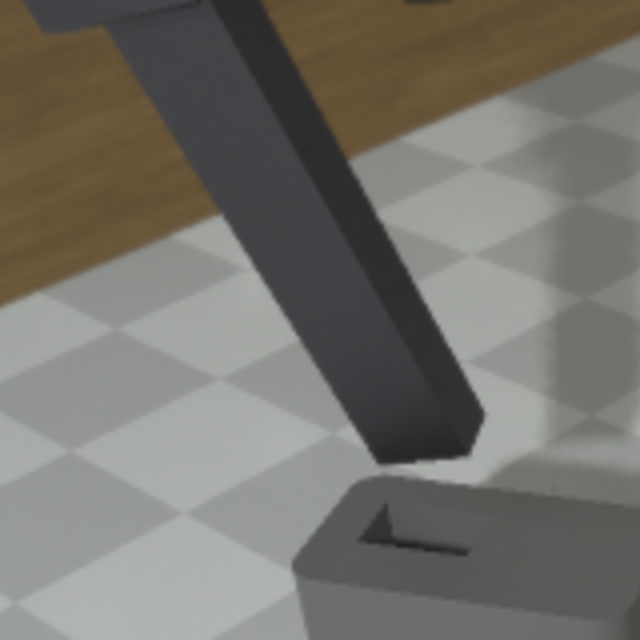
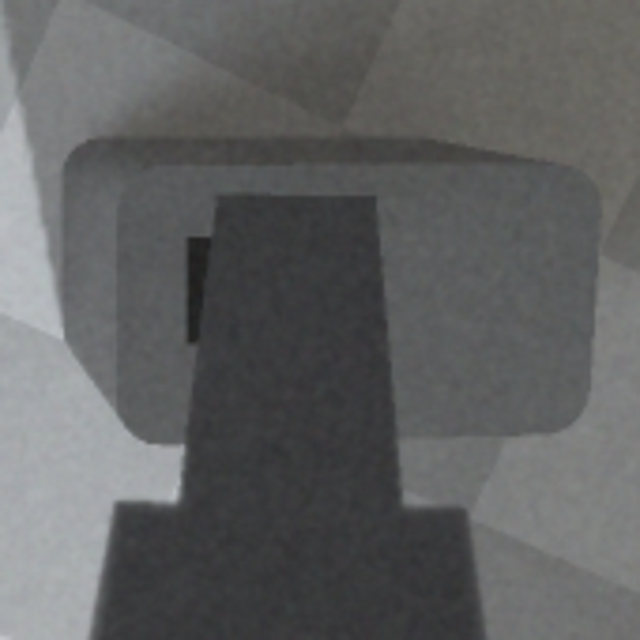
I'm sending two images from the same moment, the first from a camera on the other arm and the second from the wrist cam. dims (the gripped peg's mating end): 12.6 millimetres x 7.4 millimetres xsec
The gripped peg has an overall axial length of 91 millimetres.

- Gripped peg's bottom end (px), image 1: (435, 444)
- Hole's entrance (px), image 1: (425, 528)
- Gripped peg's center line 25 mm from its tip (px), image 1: (340, 282)
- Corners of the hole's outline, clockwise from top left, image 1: (386, 501), (493, 515), (466, 556), (356, 541)
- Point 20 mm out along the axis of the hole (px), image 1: (401, 383)
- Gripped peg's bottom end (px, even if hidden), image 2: (295, 236)
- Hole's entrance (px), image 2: (268, 290)
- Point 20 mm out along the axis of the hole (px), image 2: (324, 323)
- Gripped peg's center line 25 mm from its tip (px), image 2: (293, 359)
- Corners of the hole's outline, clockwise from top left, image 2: (186, 236), (351, 235), (348, 341), (185, 344)
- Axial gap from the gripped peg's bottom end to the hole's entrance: 9 mm
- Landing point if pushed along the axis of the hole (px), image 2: (272, 225)
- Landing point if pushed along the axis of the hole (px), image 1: (444, 505)
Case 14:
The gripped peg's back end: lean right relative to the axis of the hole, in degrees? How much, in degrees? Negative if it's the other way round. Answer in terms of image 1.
-17.8
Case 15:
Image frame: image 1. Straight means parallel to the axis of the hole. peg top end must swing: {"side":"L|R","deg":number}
{"side":"R","deg":17.8}
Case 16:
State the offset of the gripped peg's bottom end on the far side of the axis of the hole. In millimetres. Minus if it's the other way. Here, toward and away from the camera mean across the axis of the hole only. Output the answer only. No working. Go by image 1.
5
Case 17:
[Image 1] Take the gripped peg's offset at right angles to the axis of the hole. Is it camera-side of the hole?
No.
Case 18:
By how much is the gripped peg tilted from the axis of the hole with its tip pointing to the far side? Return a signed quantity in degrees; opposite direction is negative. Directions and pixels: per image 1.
6.9
